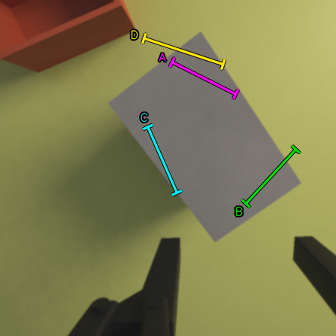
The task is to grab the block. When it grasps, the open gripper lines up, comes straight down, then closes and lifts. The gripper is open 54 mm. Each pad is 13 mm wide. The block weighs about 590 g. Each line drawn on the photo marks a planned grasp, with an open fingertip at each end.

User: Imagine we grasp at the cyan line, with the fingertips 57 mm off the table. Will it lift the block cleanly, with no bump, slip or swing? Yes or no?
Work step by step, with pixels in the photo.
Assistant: Open fingertips: [147, 127] and [176, 192]
Way in: a finger hits the block at [128, 130].
Answer: No
